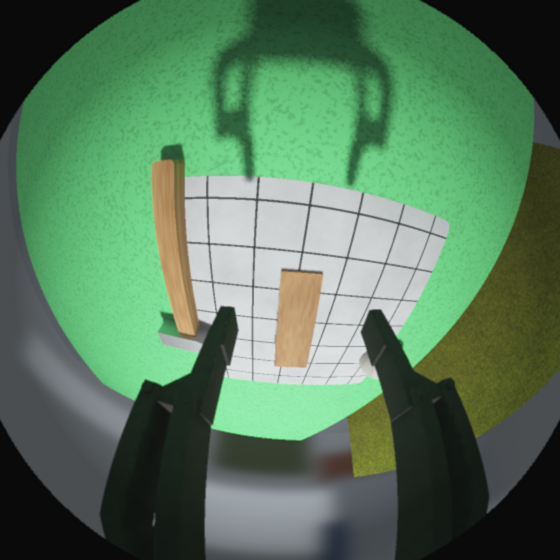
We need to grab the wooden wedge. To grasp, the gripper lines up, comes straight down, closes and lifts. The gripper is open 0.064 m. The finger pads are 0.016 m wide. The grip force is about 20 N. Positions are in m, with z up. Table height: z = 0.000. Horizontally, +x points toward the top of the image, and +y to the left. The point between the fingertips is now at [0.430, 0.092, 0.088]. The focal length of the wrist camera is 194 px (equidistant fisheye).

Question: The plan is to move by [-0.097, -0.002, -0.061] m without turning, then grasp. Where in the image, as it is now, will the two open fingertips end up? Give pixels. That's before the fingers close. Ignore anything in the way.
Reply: [263, 344] and [324, 345]

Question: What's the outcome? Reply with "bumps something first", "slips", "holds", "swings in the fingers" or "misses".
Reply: misses

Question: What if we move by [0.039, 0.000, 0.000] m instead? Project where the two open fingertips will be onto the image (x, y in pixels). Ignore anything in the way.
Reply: [225, 244] and [385, 251]

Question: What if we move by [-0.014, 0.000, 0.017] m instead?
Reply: [235, 363] and [364, 363]

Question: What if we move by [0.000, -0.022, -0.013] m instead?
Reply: [282, 303] and [390, 304]

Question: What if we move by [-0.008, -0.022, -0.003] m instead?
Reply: [282, 327] and [392, 325]
